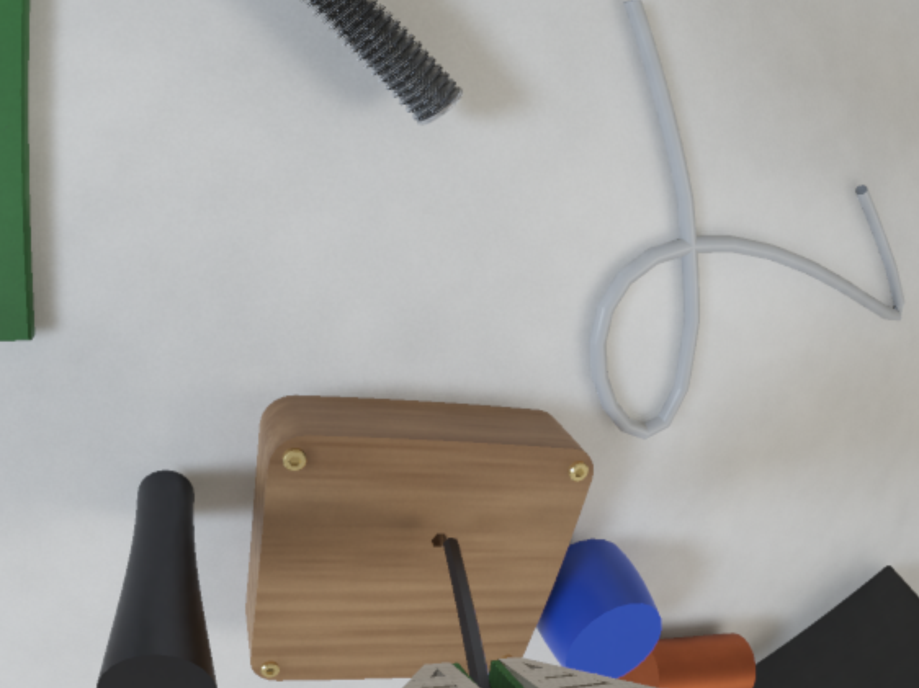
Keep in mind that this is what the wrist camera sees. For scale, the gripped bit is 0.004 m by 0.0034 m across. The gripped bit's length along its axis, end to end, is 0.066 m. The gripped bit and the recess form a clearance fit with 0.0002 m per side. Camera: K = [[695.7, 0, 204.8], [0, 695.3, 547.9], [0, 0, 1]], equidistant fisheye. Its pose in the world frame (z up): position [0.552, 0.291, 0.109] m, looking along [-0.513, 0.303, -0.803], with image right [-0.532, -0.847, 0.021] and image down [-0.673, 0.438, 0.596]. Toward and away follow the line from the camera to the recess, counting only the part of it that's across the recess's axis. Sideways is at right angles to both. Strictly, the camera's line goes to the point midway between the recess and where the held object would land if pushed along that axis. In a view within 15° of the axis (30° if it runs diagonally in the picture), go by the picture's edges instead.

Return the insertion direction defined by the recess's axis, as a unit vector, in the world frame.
[0.00, 0.00, -1.00]
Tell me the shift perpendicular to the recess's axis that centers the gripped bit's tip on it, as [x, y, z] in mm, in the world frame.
[-4.5, 2.1, 0.0]
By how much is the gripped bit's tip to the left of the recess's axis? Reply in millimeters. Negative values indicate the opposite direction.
-2.1
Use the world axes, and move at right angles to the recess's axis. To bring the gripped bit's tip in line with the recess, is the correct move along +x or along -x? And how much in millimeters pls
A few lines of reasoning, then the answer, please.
Move right ≈ -2.1 mm, along [0.01, -1.00, 0.00]
Move to the far side ≈ 4.5 mm, along [-1.00, -0.01, 0.00]
x: -2.1 × 0.01 + 4.5 × -1.0 = -4.5 mm
Final answer: -x, 4.5 mm
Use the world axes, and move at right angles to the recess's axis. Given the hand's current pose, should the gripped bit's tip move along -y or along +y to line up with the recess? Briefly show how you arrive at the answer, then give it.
Move right ≈ -2.1 mm, along [0.01, -1.00, 0.00]
Move to the far side ≈ 4.5 mm, along [-1.00, -0.01, 0.00]
y: -2.1 × -1.0 + 4.5 × -0.01 = 2.1 mm
Final answer: +y
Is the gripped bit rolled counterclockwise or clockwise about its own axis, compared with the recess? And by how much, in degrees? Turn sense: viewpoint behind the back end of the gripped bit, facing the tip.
Hard to tell from this view: probably between 24° clockwise and 7° counterclockwise. I'd look again from closer, or from another side.
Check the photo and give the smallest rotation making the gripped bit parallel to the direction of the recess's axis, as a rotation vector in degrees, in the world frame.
[8, -4, 0]
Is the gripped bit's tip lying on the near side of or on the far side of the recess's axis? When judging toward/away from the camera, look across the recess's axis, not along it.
Near side
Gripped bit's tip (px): (450, 543)
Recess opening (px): (439, 540)
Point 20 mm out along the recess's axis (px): (464, 594)
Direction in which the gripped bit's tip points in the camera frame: [0.14, -0.60, 0.79]
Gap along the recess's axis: 7.8 mm
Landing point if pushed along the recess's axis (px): (441, 524)
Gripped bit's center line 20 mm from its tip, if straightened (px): (478, 600)
